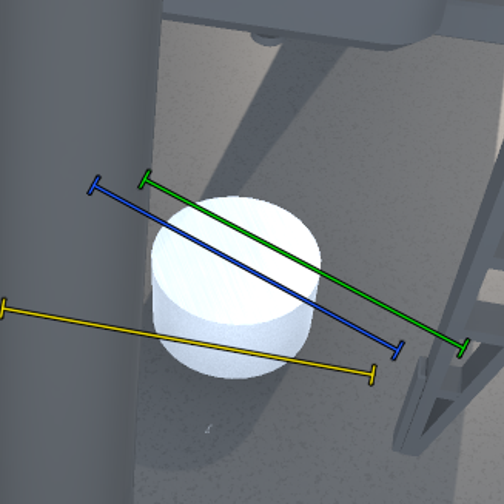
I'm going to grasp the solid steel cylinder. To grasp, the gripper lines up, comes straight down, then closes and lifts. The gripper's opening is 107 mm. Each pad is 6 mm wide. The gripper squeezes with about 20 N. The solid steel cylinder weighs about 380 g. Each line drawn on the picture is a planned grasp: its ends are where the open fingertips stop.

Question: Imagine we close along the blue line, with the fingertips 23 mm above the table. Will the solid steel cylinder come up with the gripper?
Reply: Yes.
